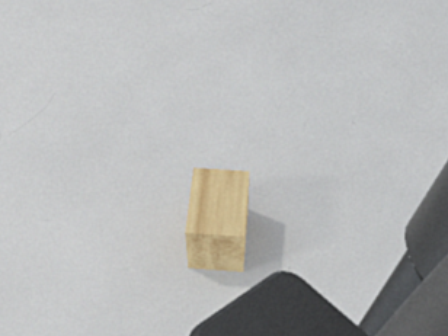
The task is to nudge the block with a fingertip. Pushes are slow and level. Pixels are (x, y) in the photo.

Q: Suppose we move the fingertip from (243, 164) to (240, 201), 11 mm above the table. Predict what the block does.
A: It slides, and turns clockwise by about 20° (seen from above).
